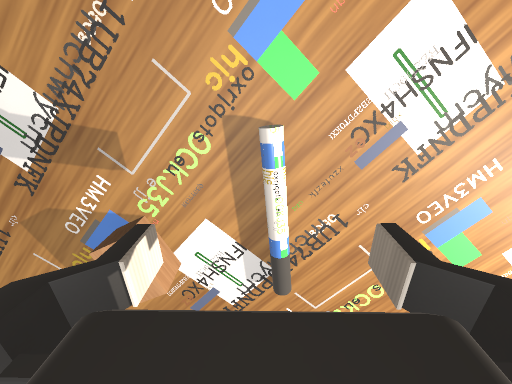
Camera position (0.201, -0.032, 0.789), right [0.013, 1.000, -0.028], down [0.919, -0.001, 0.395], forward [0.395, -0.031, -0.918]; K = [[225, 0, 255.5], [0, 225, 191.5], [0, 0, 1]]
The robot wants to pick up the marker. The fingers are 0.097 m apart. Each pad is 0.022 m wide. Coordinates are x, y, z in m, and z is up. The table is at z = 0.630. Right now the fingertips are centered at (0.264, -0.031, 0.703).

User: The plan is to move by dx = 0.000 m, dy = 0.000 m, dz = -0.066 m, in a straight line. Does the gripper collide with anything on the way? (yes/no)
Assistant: no

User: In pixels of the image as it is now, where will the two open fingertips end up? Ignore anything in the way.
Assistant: (197, 189) and (330, 188)

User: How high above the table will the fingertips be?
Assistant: 0.008 m

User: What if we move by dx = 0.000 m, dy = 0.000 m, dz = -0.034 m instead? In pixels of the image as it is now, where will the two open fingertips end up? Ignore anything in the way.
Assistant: (183, 209) and (345, 208)

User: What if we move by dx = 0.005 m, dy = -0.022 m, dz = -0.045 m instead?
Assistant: (156, 208) and (303, 208)
